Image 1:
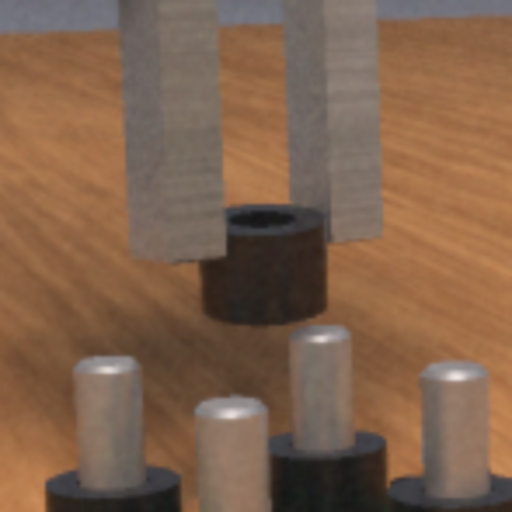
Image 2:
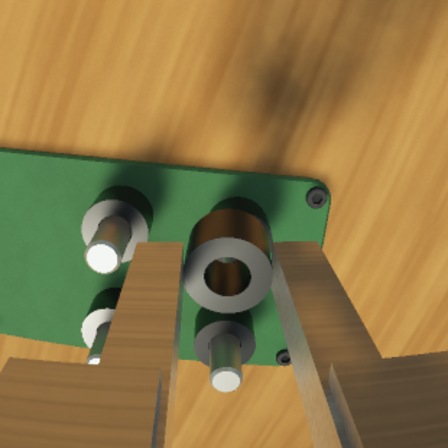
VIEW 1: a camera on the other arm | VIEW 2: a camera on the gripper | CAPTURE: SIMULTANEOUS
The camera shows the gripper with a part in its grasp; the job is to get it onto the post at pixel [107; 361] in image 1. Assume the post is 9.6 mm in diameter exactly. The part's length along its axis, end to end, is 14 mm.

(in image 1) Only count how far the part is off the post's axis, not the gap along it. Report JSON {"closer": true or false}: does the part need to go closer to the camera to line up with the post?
{"closer": true}
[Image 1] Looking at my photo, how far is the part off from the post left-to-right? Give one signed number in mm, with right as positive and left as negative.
+23.5 mm
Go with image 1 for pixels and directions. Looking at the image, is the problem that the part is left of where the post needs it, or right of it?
It's right of it.
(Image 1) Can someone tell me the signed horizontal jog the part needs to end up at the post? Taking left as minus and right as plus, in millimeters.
-23.5 mm
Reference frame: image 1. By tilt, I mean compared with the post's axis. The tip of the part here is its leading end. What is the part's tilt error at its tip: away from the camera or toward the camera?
The tip is off by 6° away from the camera.
